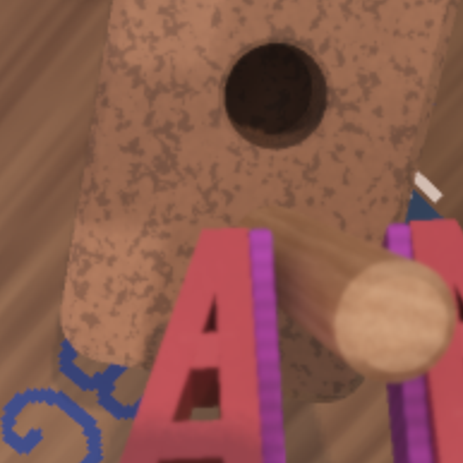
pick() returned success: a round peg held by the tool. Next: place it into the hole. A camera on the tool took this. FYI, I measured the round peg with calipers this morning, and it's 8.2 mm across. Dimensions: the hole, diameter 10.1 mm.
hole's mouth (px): (276, 97)
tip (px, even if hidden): (269, 246)
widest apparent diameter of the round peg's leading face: 65 px
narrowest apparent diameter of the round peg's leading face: 62 px
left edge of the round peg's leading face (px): (238, 247)
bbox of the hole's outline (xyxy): [224, 43, 328, 150]
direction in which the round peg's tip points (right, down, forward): [-0.16, -0.24, 0.96]
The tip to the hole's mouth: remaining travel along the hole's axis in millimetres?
Hard to tell when looking along the axis: roughly 0 to 9 mm. A look from the side would settle it.
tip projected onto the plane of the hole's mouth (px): (268, 243)
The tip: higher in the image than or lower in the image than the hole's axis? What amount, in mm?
lower, 14 mm
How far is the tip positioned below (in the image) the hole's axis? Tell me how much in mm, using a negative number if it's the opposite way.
14
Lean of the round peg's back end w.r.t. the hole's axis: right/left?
right
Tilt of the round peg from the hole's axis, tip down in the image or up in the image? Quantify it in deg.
down, 2°
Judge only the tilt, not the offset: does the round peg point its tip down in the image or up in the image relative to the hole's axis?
down
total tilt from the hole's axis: 9°
